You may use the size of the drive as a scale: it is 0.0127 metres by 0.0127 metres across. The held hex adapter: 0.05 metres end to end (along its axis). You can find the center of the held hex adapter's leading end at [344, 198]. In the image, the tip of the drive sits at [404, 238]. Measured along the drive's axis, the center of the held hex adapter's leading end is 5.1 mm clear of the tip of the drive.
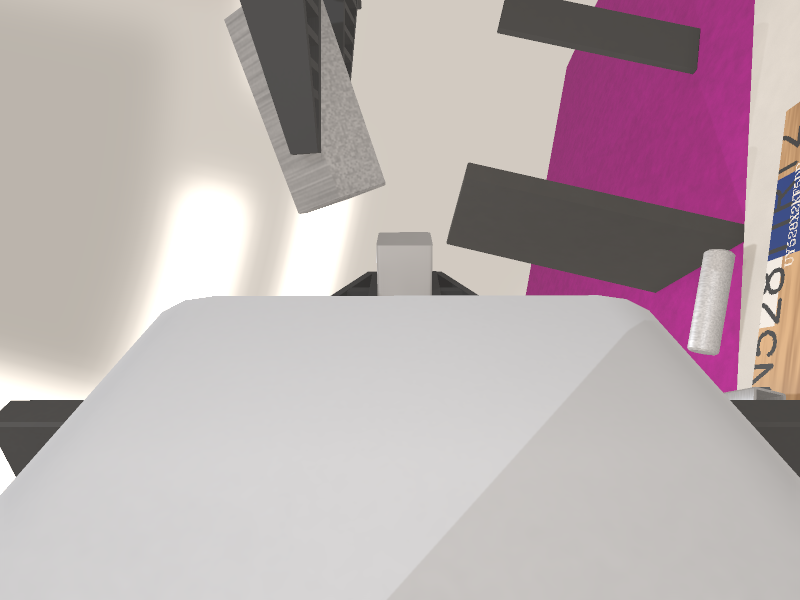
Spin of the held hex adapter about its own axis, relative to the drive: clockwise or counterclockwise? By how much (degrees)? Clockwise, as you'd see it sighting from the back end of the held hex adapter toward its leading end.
Clockwise, 26°

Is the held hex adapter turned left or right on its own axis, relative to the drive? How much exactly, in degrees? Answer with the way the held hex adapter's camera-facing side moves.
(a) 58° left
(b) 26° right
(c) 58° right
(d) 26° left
d
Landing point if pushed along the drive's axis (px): [345, 217]
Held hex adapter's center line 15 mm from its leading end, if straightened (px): [341, 142]
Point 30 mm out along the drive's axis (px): [404, 100]

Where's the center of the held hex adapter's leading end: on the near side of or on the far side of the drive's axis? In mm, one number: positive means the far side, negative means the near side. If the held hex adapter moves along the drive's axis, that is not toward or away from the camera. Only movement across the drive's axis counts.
25.8

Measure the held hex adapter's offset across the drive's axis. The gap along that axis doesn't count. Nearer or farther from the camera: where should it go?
nearer

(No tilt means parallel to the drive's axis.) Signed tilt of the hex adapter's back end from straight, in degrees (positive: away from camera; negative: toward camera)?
+11°

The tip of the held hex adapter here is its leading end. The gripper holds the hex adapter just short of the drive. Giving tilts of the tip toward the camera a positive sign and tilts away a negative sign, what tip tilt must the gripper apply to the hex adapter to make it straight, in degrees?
-11°
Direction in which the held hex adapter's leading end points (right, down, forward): [0.33, 0.92, 0.20]
